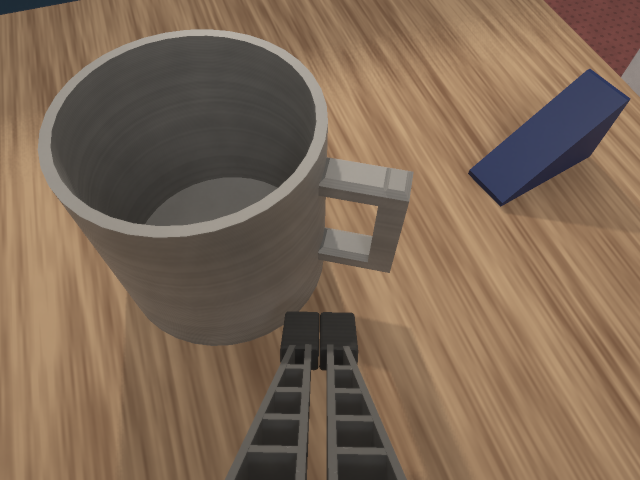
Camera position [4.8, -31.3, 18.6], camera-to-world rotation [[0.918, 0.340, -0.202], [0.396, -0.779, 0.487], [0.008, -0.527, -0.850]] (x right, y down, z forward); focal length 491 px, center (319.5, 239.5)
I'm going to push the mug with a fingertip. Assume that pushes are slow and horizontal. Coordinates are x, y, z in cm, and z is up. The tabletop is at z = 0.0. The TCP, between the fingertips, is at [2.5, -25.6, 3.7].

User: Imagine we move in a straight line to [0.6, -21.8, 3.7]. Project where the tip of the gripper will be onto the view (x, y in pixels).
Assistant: [315, 214]

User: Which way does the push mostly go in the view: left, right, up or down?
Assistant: up

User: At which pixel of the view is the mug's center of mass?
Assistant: [228, 211]

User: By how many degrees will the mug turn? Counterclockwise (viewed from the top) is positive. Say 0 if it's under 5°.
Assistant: 21

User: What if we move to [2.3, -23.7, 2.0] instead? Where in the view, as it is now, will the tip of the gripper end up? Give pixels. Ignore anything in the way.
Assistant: [334, 294]
